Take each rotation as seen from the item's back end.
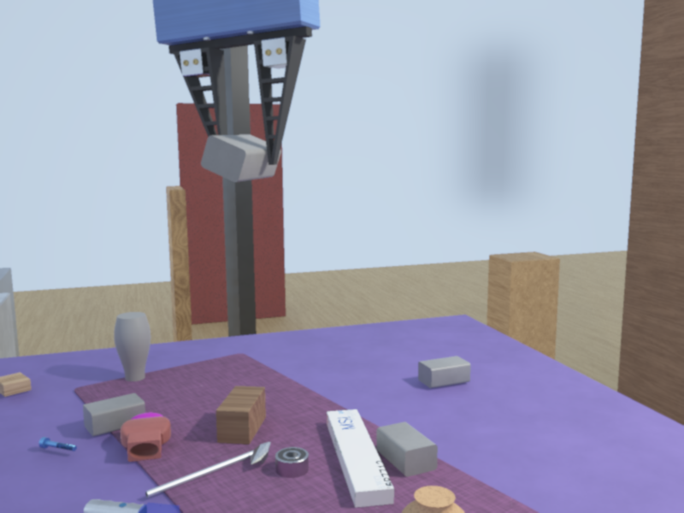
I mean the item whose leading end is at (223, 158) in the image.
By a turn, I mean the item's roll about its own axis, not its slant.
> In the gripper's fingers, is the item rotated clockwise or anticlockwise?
anticlockwise

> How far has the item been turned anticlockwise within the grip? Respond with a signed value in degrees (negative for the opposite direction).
24
